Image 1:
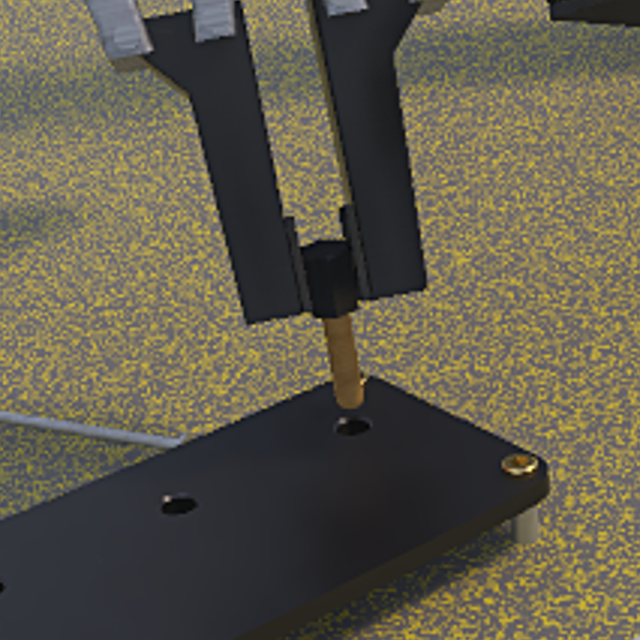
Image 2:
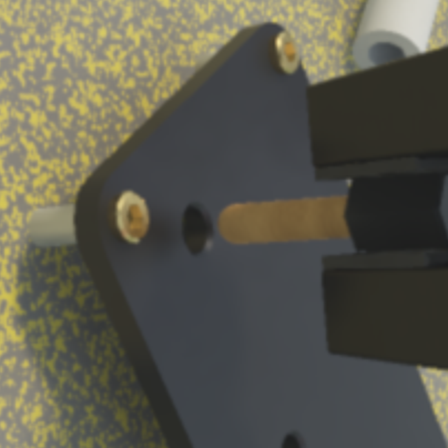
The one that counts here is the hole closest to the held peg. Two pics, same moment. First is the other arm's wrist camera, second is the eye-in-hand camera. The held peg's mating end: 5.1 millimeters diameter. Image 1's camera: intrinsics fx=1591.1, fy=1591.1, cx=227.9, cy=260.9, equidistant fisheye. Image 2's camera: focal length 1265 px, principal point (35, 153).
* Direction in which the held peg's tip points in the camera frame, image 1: [0.18, 0.91, 0.36]
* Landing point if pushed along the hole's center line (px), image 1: (354, 425)

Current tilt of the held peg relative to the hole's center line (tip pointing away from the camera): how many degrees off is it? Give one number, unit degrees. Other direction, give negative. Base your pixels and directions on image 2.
+0.1
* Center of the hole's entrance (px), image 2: (197, 229)
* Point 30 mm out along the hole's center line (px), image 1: (332, 274)
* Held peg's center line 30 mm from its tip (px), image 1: (325, 255)
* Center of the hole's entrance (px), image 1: (352, 425)
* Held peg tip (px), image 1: (351, 407)
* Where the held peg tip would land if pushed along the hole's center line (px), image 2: (197, 227)
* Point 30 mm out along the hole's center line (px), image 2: (412, 206)
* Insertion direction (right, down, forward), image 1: [0.15, 0.92, 0.37]
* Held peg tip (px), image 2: (221, 225)
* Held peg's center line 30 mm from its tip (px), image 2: (443, 210)

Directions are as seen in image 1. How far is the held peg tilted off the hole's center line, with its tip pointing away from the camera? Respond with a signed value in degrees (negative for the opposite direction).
0.0
